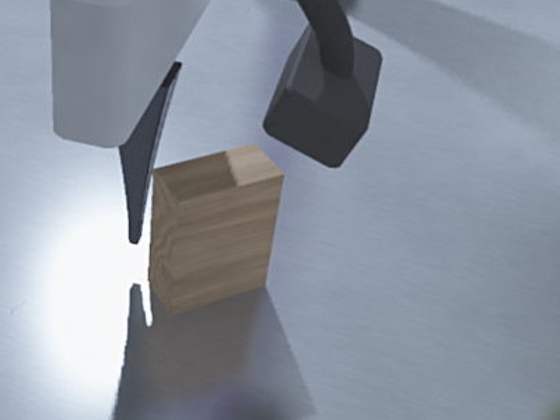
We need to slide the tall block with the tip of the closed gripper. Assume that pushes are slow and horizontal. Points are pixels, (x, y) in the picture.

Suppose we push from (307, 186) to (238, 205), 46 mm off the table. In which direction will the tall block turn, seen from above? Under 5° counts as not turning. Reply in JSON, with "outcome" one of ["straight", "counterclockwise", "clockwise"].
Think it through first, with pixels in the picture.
In the picture, it goes mostly left.
The center of mass is at (212, 229). Projected to the push's height, it's at (214, 212).
The push's line passes through the center of mass.
Pushing left, through the center of mass, slides it with almost no turn.
Answer: {"outcome": "straight"}
